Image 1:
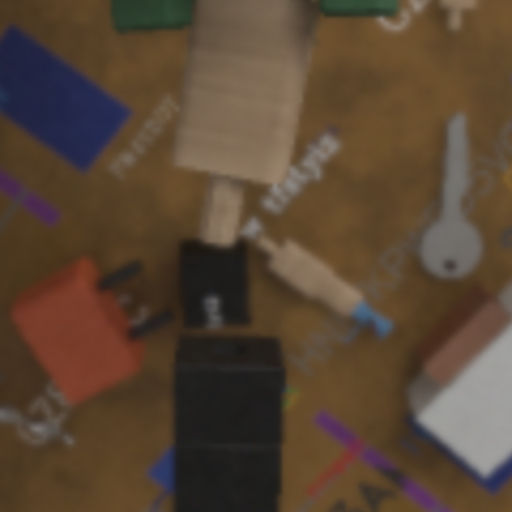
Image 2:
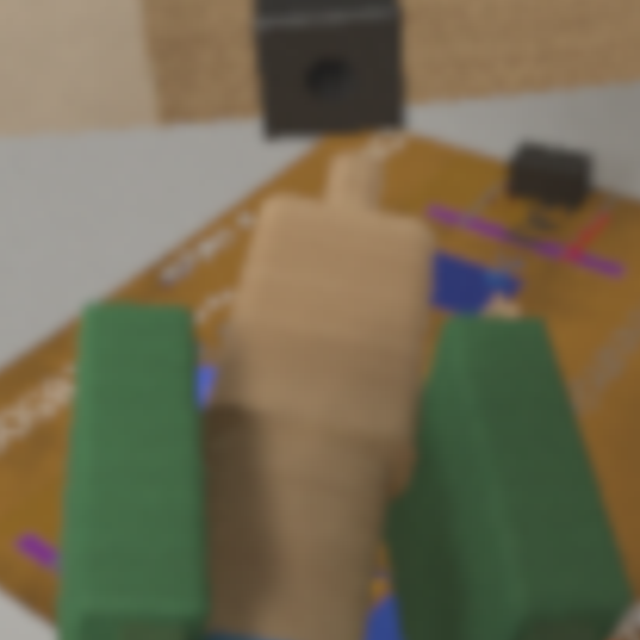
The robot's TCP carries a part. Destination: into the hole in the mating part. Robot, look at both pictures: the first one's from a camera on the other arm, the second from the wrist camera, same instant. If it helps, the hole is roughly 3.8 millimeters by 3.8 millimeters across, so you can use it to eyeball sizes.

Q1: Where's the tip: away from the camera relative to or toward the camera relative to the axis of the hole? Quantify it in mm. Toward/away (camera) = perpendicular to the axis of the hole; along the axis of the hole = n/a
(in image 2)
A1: 0.2 mm toward
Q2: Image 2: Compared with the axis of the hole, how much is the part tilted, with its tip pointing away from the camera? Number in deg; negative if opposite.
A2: 0
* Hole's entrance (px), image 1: [229, 349]
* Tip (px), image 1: [216, 241]
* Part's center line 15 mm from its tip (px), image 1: [242, 92]
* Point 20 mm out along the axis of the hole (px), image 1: [232, 155]
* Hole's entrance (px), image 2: [331, 80]
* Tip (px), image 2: [357, 171]
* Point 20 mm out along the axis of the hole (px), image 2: [340, 259]
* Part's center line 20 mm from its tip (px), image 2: [316, 388]
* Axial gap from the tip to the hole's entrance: 11.4 mm
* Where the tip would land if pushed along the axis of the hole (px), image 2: [350, 76]
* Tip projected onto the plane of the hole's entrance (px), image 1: [215, 349]
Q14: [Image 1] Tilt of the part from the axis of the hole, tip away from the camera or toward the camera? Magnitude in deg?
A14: 0°
